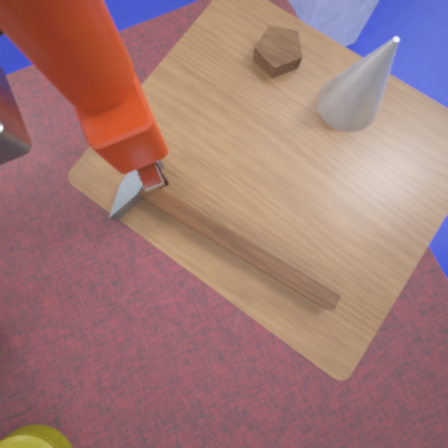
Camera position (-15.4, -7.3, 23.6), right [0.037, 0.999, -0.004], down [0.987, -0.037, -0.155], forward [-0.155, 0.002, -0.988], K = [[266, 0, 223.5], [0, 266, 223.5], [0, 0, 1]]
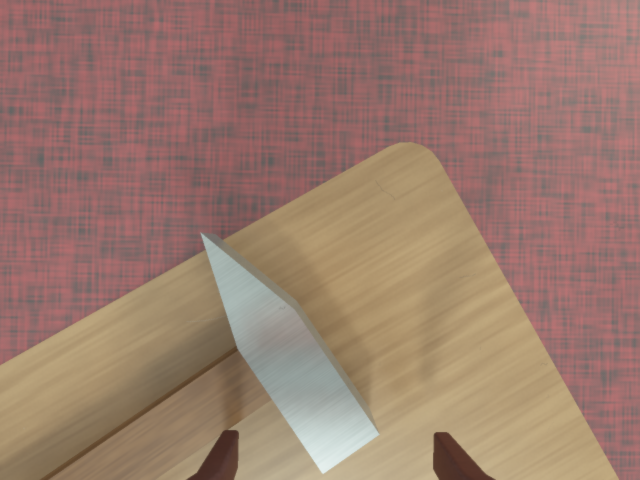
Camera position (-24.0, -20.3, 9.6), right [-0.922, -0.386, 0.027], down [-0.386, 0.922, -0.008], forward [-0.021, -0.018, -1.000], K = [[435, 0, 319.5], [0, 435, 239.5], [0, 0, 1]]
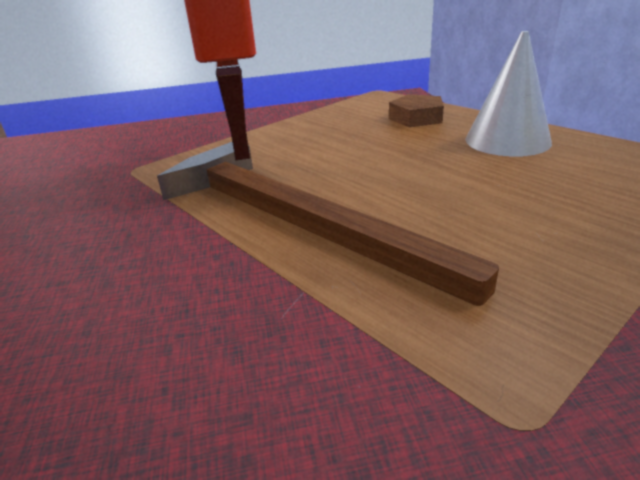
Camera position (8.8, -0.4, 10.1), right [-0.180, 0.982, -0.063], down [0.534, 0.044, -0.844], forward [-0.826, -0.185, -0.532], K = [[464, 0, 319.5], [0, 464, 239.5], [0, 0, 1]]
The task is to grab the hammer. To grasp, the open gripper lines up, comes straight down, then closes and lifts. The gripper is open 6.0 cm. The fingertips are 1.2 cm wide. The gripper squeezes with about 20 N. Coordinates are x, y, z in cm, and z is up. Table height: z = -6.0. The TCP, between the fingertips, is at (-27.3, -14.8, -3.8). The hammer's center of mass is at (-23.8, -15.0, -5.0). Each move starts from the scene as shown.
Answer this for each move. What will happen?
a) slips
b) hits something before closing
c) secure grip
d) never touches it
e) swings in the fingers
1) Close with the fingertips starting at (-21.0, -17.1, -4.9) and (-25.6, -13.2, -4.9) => c
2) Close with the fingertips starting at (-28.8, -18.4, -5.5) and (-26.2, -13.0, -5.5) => c
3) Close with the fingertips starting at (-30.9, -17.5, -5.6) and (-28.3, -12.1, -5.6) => d
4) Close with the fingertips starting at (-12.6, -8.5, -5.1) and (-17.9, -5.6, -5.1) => b
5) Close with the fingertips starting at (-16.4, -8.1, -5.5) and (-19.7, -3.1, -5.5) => e
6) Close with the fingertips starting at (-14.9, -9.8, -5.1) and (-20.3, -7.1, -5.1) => e
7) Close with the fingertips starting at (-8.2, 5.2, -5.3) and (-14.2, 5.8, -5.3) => d
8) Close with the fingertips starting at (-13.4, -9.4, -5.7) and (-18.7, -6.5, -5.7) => b
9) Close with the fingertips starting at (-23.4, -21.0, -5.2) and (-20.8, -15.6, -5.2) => c
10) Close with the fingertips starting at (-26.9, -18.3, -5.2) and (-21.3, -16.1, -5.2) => c
